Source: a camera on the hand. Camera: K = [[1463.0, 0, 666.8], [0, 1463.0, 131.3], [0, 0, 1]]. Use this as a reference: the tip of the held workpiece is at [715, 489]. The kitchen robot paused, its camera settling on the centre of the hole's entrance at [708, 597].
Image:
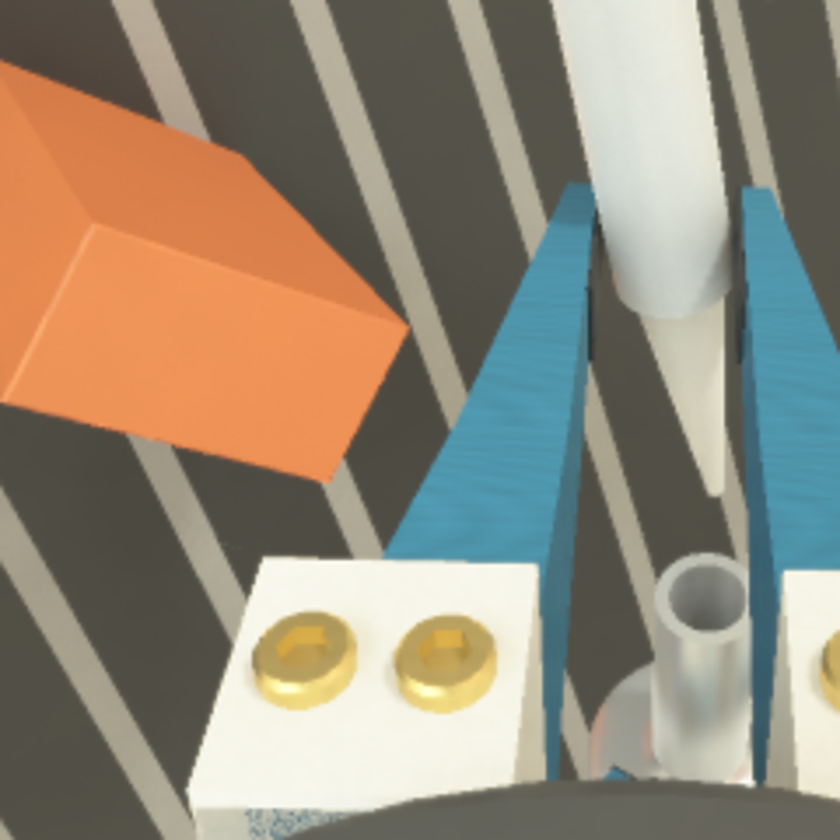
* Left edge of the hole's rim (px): [669, 594]
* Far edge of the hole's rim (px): [709, 564]
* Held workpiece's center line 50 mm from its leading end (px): [657, 180]
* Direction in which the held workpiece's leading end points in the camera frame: [0.14, 0.79, 0.60]
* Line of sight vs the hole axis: 35°
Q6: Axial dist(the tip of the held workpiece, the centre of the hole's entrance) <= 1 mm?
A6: No
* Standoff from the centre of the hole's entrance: 29.8 mm
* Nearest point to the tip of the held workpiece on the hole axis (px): [716, 456]
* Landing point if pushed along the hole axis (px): [707, 630]
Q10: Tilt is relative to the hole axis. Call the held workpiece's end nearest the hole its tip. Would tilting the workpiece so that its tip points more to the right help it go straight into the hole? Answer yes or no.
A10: no
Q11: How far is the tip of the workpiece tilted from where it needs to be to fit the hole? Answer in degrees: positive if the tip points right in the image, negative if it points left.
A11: +9°
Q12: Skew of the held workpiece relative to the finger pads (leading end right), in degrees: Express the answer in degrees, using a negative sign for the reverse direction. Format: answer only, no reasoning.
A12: 9
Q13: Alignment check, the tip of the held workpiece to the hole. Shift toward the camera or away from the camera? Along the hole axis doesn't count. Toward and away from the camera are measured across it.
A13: Away
